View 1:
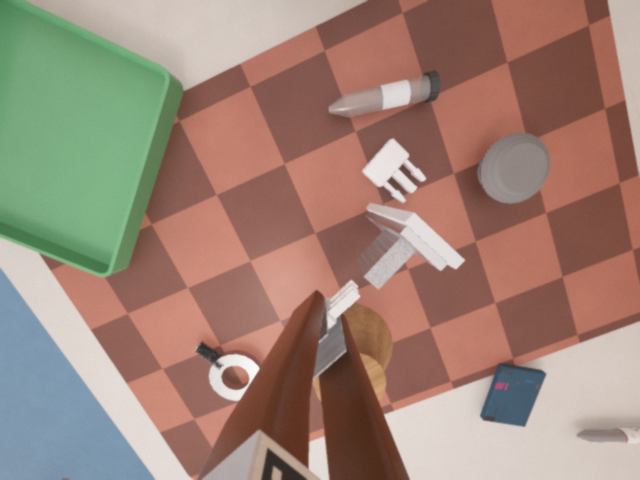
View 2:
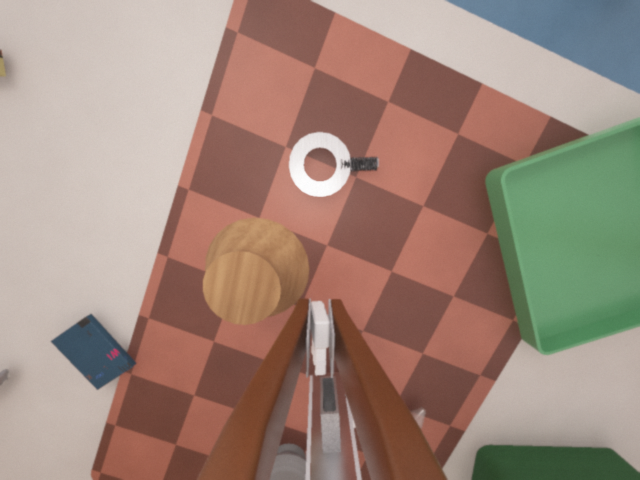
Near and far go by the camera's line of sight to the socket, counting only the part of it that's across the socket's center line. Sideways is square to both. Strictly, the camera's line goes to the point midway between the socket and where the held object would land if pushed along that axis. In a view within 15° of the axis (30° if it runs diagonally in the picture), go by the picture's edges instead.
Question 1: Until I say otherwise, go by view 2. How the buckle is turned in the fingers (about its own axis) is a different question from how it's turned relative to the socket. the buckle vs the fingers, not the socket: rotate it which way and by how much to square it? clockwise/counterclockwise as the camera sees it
clockwise, 8°

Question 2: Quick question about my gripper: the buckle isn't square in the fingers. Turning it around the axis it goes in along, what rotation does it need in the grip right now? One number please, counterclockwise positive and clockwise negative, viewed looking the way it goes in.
-8°

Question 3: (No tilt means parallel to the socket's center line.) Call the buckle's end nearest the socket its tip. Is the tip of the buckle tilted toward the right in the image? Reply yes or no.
no

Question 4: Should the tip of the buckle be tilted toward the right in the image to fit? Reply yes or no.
yes

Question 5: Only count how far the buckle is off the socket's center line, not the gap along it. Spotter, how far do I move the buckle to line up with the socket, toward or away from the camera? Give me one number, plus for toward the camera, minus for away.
+12.2 mm

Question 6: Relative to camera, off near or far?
Far

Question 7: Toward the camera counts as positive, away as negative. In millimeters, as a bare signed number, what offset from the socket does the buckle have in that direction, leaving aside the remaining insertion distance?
-12.2

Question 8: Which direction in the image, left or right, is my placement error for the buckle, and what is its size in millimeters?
Left, 5.5 mm

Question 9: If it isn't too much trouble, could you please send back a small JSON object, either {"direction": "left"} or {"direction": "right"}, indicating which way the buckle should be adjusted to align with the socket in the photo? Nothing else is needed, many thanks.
{"direction": "right"}

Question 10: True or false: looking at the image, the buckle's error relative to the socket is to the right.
False

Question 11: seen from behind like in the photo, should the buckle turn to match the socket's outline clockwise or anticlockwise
clockwise
